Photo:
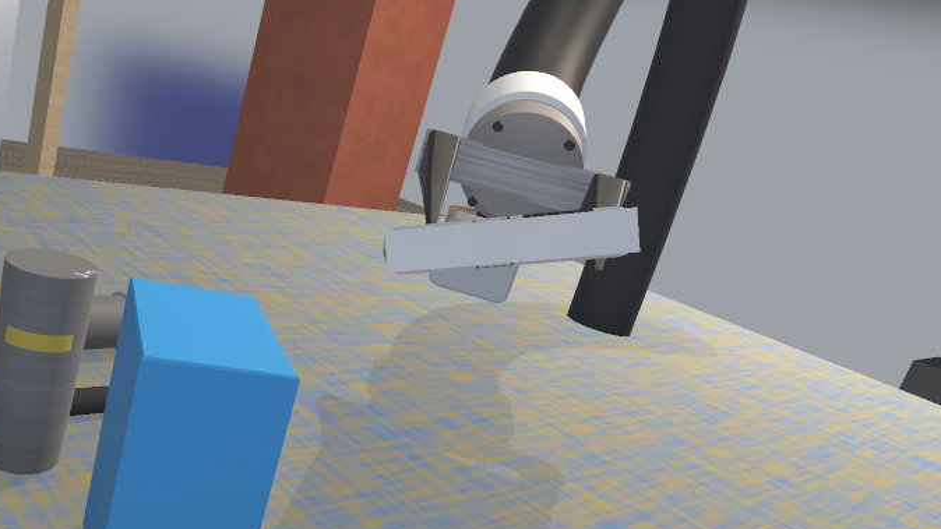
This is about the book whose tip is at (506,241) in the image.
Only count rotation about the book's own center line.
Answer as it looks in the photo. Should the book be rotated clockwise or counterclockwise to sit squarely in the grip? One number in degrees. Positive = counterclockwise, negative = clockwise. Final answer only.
-21
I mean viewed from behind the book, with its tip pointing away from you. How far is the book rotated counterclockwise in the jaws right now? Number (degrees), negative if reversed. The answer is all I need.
-21
